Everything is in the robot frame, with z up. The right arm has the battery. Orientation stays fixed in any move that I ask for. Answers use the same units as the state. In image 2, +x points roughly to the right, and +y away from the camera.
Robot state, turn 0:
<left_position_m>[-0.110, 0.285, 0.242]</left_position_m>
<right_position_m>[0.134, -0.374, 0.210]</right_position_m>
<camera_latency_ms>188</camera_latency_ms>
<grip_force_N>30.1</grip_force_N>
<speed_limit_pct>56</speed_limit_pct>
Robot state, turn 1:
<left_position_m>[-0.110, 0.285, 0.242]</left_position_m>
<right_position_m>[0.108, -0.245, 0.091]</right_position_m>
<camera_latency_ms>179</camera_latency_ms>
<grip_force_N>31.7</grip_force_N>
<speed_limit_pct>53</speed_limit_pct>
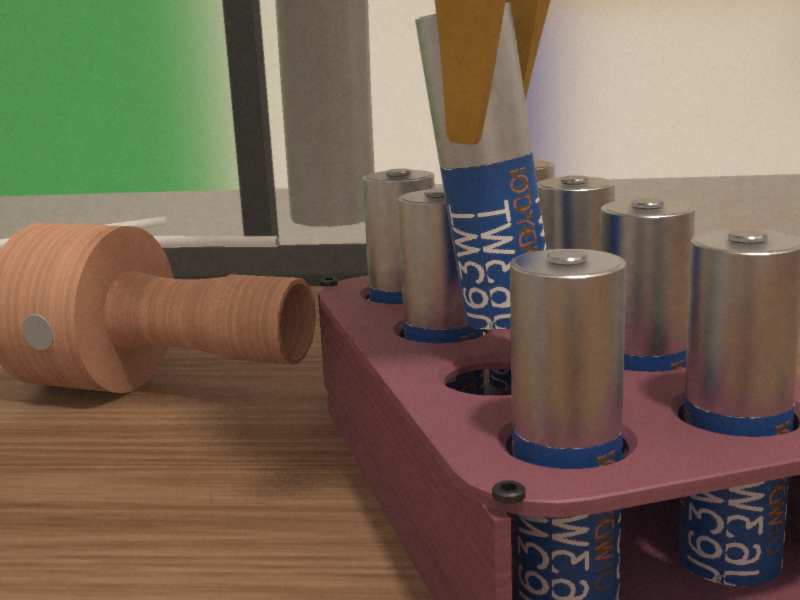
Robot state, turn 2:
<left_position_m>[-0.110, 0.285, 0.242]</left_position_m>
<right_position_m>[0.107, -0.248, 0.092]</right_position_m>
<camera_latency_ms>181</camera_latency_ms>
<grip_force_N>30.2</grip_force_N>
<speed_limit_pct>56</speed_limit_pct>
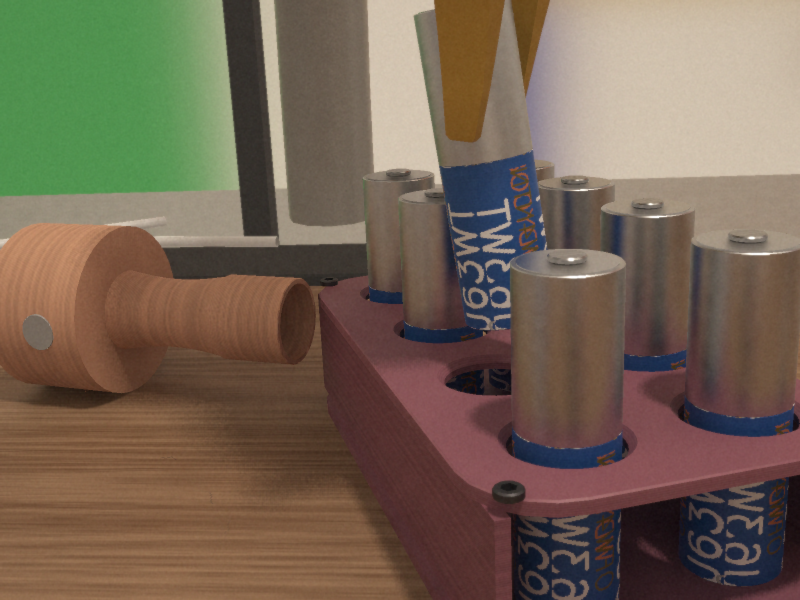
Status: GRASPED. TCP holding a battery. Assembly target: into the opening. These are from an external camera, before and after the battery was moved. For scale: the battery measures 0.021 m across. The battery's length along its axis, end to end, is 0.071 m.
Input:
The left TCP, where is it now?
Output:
[-0.110, 0.285, 0.242]

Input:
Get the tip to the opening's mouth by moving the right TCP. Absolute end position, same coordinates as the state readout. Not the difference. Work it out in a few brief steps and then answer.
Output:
Now at [0.107, -0.248, 0.092]
Move by [-0.005, -0.005, -0.012]
x: 0.107 - 0.005 = 0.102
y: -0.248 - 0.005 = -0.253
z: 0.092 - 0.012 = 0.080
Answer: [0.102, -0.253, 0.080]

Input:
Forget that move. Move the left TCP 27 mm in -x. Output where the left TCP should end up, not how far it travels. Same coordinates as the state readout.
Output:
[-0.137, 0.285, 0.242]
